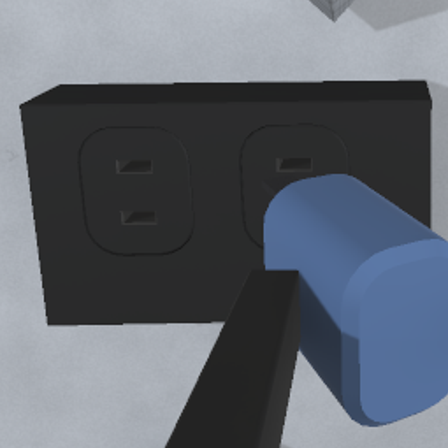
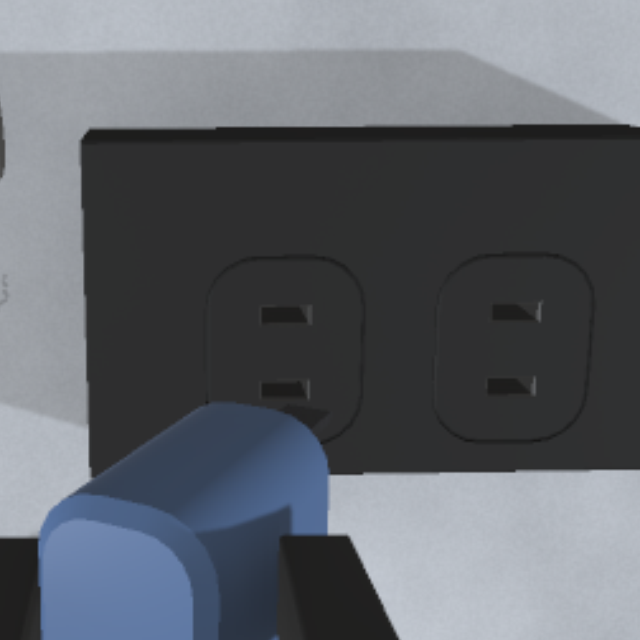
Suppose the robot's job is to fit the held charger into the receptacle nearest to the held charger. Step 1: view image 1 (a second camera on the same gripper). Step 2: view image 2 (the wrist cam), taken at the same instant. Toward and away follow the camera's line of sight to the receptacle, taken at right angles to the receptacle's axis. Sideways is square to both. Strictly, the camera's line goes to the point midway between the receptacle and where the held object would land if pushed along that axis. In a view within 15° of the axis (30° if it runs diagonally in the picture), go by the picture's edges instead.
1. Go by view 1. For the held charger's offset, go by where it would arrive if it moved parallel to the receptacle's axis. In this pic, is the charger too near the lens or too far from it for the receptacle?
Too near
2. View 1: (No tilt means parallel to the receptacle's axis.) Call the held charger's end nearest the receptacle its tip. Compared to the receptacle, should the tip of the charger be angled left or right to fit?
Right.
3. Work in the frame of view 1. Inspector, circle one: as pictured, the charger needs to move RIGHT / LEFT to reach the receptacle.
Right
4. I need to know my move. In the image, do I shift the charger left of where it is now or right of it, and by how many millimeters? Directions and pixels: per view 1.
Right of it, 2.2 mm
